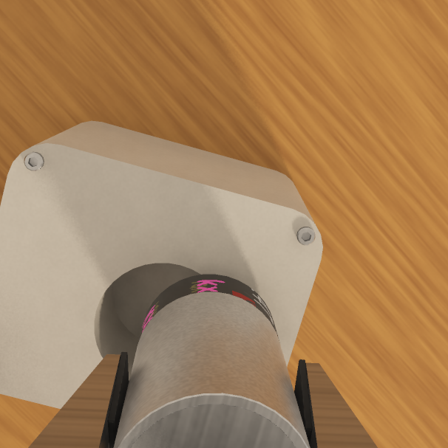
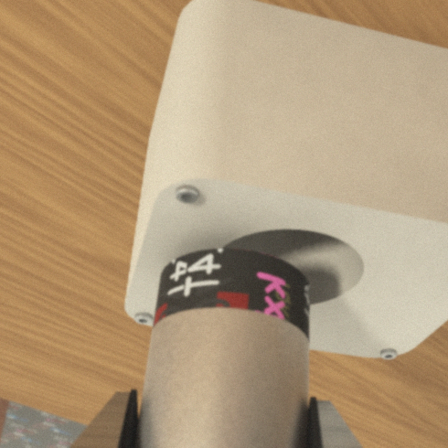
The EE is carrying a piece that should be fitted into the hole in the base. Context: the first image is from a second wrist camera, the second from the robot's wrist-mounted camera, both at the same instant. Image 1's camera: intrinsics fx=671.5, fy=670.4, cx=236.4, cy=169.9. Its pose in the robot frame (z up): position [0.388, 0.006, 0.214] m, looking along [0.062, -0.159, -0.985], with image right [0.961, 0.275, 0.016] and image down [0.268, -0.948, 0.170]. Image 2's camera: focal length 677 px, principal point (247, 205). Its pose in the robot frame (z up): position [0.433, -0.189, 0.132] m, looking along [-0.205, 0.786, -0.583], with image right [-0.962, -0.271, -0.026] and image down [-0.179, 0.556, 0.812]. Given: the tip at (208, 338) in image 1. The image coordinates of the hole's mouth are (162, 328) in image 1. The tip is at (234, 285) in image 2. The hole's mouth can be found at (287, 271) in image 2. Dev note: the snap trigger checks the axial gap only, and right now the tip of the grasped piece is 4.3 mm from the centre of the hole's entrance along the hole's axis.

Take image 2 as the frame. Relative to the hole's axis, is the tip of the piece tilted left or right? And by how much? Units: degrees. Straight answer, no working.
Right, 2°
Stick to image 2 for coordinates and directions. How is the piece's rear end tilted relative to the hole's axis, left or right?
Left
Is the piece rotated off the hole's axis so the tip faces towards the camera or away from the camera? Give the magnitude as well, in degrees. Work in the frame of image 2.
Towards, 1°
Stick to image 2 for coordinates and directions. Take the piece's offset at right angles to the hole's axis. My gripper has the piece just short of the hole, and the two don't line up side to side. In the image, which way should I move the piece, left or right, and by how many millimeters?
Right, 11.6 mm
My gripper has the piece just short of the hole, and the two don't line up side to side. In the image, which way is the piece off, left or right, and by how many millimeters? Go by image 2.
Left, 11.6 mm
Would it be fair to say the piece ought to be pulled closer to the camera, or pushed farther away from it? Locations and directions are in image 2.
pushed
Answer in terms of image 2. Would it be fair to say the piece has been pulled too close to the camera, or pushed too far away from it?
pulled
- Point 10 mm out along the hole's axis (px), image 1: (158, 345)
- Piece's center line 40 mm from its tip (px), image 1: (210, 423)
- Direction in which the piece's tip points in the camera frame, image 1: [-0.05, -0.15, 0.99]
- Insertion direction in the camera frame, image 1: [-0.02, -0.17, 0.99]
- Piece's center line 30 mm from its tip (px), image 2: (223, 422)
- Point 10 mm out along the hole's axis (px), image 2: (287, 311)
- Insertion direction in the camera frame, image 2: [0.03, -0.81, 0.58]
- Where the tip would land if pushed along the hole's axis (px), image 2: (235, 268)
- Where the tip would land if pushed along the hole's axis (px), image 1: (209, 331)
